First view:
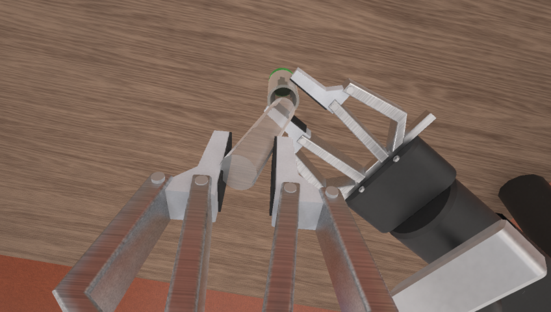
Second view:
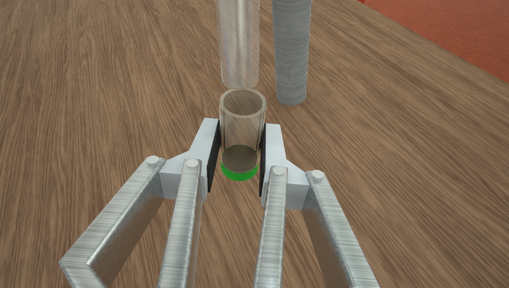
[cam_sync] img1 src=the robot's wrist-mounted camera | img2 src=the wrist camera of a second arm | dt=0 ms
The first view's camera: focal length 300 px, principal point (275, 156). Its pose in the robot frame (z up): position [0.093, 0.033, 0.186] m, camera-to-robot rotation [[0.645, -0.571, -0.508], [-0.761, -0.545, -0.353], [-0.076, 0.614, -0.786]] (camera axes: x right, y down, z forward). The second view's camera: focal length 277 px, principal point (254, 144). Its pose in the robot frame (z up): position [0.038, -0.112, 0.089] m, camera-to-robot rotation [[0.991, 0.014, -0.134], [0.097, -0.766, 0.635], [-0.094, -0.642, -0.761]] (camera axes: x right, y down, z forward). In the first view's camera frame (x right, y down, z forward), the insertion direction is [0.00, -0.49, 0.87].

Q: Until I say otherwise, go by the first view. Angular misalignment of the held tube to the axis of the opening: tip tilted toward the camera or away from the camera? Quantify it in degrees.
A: away, 5°
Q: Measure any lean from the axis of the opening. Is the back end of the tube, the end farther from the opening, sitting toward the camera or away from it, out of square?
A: Toward the camera
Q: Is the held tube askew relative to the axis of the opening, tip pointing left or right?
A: right
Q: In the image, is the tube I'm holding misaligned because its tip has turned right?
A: Yes
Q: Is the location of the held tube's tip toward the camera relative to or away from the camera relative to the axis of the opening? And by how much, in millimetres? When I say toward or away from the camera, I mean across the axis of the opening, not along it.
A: away, 1.8 mm
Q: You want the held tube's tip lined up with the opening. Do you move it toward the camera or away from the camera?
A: toward
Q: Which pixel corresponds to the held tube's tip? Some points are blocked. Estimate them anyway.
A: (283, 108)
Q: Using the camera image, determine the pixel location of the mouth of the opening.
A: (283, 100)
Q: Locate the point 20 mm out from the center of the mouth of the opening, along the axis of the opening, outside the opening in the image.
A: (283, 111)
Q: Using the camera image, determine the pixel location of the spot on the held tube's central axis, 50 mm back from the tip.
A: (262, 138)
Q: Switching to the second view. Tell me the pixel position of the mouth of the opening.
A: (243, 101)
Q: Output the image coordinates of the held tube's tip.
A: (240, 82)
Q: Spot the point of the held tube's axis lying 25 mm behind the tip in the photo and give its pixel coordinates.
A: (238, 16)
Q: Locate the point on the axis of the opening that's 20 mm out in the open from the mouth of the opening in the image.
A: (245, 61)
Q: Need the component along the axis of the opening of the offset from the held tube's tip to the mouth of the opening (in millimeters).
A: 10.8 mm
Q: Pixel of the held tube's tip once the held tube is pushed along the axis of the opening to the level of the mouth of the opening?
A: (239, 103)
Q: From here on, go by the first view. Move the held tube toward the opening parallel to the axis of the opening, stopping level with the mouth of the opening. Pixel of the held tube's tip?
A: (283, 103)
